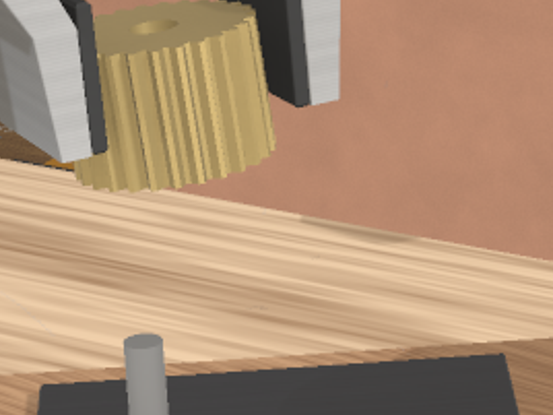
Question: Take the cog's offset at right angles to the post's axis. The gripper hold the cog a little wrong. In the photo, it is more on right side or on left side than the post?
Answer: Right side
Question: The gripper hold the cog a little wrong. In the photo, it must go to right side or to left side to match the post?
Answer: Left side
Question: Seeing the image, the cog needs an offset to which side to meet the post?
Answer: The left
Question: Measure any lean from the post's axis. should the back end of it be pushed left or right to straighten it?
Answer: right
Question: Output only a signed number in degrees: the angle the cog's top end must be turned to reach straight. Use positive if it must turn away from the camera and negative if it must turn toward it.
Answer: -3.8
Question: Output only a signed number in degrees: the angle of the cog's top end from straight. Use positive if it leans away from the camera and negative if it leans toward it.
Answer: 3.8
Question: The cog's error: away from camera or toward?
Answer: Toward the camera.
